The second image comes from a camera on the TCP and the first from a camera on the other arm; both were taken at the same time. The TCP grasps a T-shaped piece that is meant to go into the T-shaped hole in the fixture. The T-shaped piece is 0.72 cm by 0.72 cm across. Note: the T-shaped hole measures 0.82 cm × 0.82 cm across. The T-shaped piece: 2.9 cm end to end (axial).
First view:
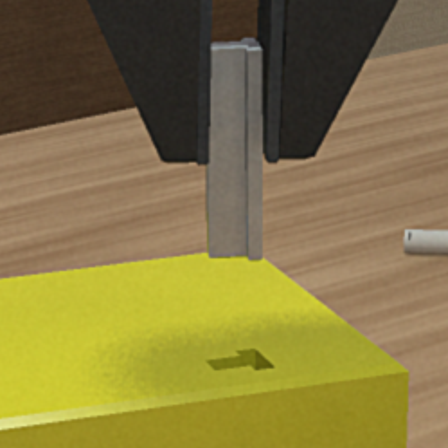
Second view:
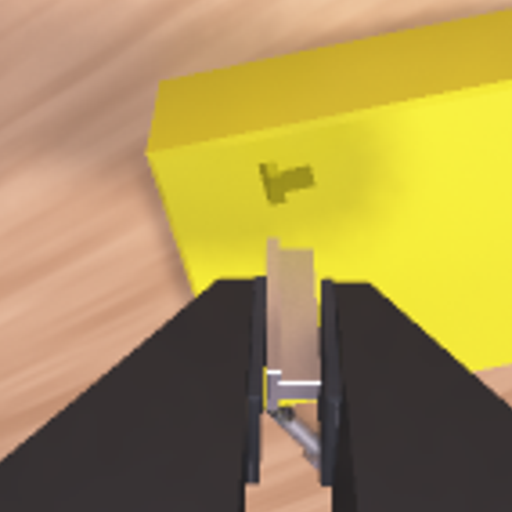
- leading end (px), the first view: [233, 254]
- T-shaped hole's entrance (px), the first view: [237, 361]
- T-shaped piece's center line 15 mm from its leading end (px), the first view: [232, 149]
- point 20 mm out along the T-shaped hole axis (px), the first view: [236, 224]
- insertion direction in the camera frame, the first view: [0.06, 0.93, 0.36]
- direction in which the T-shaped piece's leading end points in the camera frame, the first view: [0.06, 0.93, 0.36]
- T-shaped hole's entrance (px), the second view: [288, 180]
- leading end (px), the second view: [289, 255]
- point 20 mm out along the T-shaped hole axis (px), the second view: [290, 255]
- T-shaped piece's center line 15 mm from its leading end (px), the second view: [291, 320]
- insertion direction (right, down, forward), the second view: [0.01, -0.49, 0.87]
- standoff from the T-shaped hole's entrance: 14.3 mm
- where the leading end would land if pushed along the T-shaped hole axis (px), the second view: [287, 203]
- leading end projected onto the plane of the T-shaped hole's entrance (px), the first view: [234, 350]

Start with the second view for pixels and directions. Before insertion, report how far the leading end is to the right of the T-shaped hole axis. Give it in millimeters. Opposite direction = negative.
-0.3

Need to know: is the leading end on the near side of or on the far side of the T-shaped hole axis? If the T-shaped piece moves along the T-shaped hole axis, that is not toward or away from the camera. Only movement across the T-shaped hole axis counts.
far side

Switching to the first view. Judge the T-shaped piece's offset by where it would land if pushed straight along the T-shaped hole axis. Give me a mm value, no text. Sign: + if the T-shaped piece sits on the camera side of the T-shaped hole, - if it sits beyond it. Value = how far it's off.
-4.3

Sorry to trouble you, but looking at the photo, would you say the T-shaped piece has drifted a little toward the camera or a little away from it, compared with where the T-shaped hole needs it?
away
